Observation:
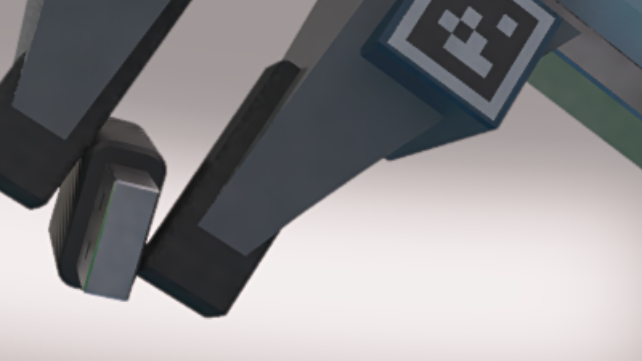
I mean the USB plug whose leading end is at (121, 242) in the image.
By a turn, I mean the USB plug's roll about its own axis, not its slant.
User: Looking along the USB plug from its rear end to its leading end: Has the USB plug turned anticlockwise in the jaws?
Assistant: no
